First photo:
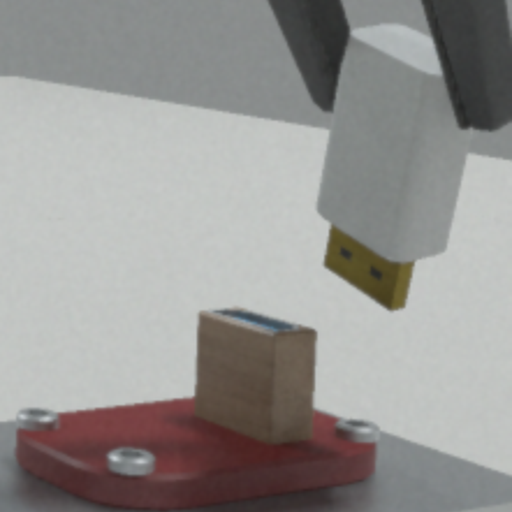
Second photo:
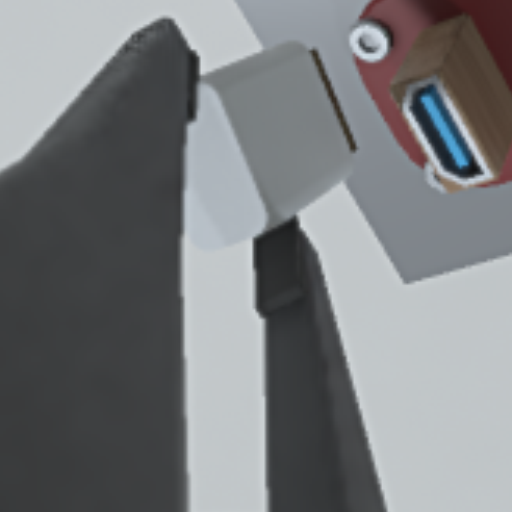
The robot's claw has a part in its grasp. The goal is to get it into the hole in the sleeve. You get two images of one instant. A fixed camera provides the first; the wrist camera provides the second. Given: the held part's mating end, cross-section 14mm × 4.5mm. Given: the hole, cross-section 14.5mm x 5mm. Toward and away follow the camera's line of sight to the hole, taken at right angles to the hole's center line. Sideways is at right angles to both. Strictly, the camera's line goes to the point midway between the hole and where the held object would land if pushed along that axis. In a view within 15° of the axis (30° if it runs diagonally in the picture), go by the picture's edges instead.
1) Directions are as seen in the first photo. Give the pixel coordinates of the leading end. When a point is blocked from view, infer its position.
(367, 286)

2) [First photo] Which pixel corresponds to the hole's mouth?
(256, 319)

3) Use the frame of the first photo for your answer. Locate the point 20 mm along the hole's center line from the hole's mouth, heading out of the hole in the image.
(261, 185)

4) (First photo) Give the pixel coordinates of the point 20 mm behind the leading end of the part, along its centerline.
(392, 161)

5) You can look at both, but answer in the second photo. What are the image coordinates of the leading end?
(322, 104)

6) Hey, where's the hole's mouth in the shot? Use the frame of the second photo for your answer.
(443, 134)

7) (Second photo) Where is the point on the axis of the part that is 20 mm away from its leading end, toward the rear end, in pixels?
(263, 135)

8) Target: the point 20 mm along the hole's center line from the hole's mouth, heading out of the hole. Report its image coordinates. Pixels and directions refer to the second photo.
(401, 220)

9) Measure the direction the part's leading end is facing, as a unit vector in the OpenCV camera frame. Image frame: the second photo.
[0.40, -0.17, 0.90]

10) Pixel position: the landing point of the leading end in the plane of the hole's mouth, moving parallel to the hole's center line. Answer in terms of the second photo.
(337, 79)

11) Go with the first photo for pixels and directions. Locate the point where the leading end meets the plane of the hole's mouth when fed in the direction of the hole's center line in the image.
(365, 331)

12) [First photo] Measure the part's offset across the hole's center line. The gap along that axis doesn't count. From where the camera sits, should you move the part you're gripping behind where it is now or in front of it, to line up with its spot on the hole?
Behind

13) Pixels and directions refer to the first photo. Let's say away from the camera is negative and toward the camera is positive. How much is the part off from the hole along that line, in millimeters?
+2.5 mm

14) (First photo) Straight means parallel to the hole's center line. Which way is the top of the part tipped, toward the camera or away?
toward

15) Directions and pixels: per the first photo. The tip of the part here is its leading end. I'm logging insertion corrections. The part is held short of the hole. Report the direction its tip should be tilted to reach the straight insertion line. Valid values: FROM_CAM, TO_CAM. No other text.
TO_CAM

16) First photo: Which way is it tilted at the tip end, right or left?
left

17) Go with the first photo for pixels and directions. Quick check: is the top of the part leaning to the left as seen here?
No.
